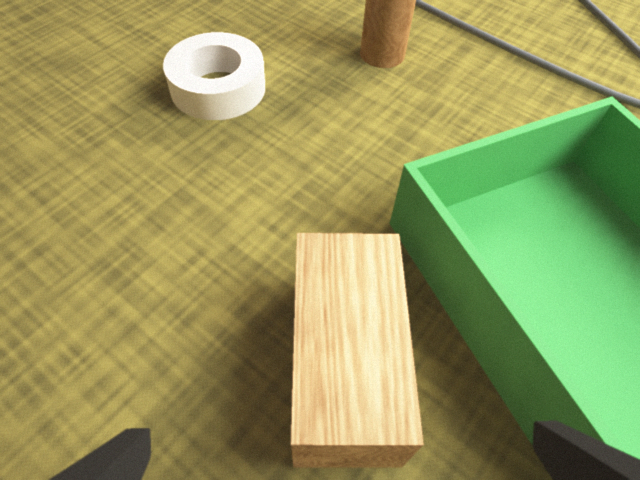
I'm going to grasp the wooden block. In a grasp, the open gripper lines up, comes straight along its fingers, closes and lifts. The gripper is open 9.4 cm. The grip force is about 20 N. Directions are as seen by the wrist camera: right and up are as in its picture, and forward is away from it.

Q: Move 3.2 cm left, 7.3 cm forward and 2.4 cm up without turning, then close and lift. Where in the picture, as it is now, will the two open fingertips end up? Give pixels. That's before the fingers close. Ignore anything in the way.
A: (134, 302) and (373, 300)

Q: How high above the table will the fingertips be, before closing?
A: 2.2 cm

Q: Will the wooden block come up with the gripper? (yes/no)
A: no
